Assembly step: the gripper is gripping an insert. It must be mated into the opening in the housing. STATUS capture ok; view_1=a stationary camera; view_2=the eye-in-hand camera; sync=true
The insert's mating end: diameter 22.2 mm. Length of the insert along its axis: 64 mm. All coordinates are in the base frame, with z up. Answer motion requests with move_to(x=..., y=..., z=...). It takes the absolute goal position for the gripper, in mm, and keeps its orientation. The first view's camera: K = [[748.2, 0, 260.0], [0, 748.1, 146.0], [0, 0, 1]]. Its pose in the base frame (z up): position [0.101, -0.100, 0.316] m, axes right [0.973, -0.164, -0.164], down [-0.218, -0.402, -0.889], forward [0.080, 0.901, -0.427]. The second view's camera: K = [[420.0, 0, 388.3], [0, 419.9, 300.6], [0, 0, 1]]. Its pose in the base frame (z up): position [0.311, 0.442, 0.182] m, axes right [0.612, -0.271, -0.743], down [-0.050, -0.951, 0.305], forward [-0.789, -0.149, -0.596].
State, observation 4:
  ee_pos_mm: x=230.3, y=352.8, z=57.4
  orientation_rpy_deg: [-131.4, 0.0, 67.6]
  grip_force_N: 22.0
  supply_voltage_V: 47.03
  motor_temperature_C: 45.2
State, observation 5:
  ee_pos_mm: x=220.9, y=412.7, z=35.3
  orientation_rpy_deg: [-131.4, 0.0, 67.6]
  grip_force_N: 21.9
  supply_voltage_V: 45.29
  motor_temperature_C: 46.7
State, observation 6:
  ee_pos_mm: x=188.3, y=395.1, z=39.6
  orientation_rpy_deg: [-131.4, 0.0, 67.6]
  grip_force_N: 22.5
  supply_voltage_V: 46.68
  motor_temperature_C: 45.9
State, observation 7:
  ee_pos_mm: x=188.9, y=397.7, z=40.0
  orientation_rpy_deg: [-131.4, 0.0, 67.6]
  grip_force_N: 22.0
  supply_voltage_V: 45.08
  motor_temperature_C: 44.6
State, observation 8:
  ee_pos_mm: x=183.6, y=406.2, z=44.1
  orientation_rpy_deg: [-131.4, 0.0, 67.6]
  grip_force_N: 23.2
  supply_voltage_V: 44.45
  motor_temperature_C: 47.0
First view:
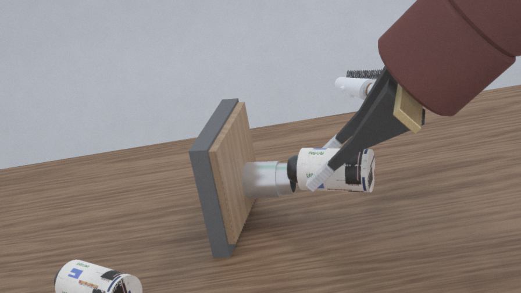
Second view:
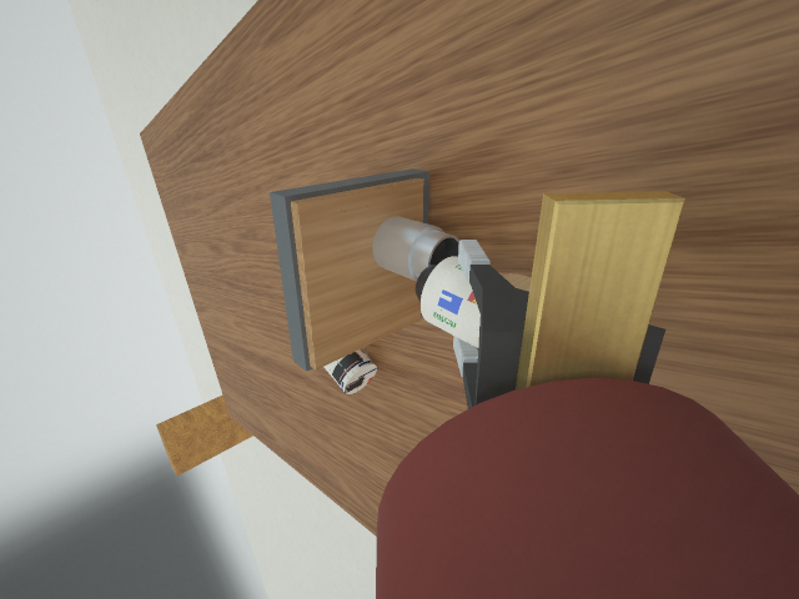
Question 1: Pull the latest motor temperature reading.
47.0 C

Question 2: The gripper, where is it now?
x=183.6, y=406.2, z=44.1

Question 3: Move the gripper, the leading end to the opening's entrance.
move_to(x=185.6, y=413.4, z=30.9)
